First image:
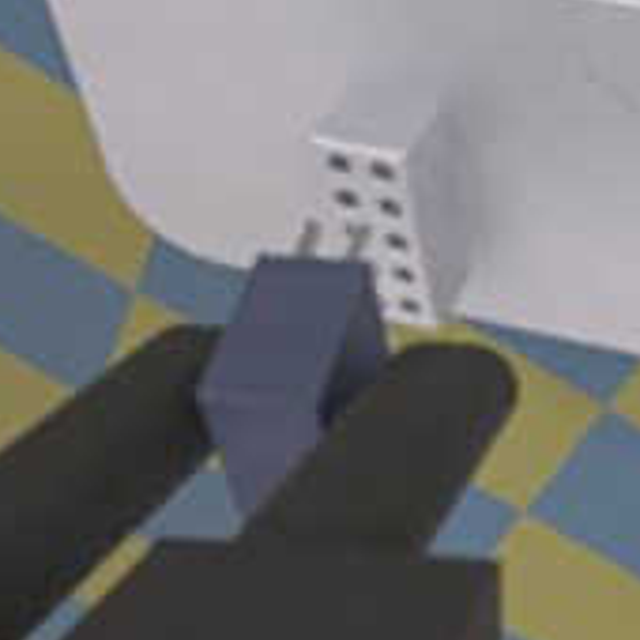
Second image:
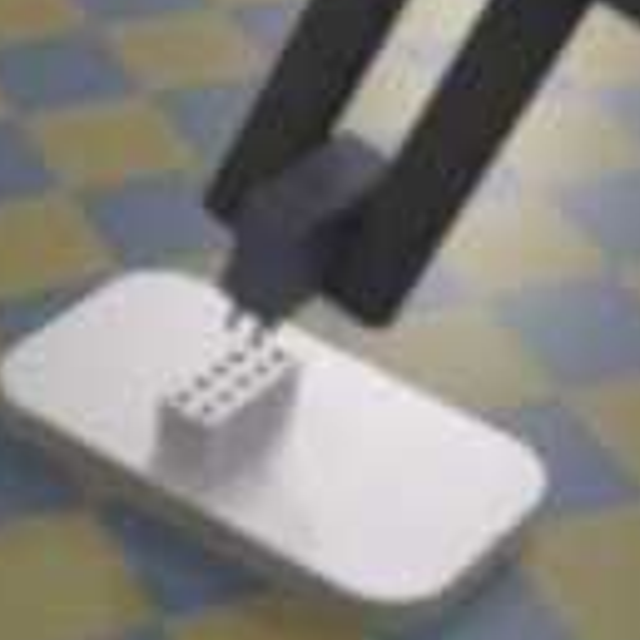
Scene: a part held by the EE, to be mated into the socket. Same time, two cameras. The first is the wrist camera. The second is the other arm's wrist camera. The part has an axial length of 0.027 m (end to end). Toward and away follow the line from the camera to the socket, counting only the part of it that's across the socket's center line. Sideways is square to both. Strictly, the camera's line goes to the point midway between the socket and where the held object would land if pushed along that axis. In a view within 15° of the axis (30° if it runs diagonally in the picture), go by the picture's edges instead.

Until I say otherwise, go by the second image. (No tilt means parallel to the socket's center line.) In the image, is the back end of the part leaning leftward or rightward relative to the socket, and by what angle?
Rightward, 10°
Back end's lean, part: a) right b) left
a
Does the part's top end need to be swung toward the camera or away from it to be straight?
The top end needs to be swung away from the camera.
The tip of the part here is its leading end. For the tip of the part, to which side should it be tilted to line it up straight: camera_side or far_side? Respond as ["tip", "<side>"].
["tip", "camera_side"]
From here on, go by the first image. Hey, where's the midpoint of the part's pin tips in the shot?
x=356, y=300
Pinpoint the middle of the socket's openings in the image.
x=375, y=239
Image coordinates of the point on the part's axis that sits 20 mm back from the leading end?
x=305, y=439
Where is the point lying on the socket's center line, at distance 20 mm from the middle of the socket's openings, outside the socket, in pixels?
x=293, y=358
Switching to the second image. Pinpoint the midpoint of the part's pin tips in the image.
x=279, y=309
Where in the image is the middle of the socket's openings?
x=231, y=375
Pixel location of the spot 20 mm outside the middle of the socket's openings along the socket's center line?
x=243, y=276
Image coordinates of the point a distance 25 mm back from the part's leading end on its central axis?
x=322, y=190
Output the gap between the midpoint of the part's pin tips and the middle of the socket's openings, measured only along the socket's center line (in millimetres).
13.8 mm
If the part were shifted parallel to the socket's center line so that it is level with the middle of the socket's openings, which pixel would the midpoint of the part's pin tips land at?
x=270, y=376
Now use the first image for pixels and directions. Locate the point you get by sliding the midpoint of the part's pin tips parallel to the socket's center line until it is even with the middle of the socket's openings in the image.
x=411, y=219
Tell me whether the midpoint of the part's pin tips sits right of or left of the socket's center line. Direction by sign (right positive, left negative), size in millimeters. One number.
2.0
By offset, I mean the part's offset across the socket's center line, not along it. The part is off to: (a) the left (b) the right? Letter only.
b
